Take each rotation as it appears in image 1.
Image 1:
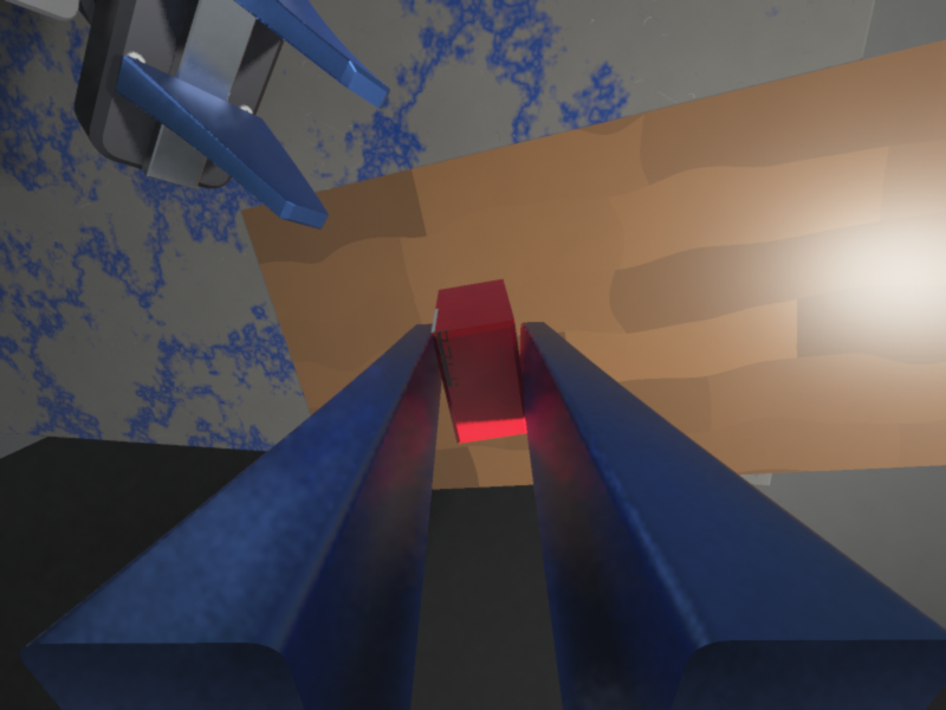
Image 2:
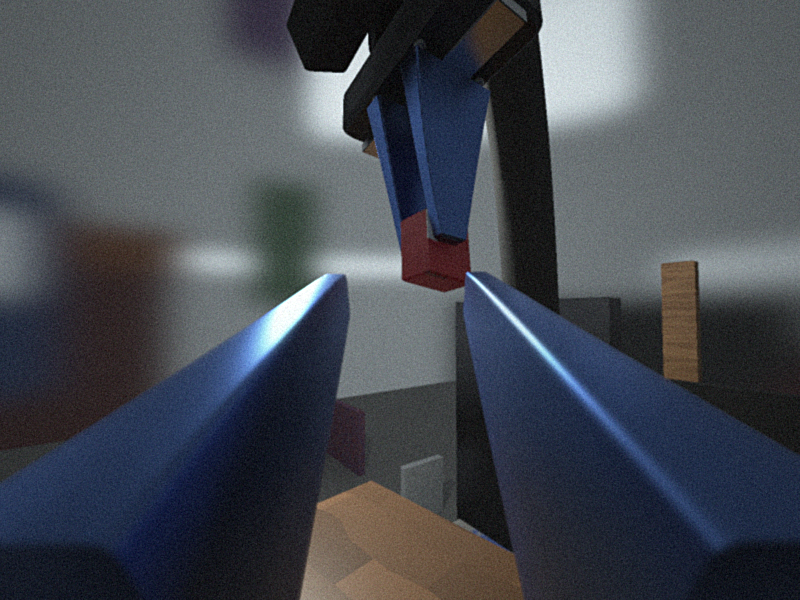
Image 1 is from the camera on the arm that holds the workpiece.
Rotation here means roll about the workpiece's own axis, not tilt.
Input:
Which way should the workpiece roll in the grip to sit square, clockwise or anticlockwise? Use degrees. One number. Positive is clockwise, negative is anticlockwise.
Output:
8
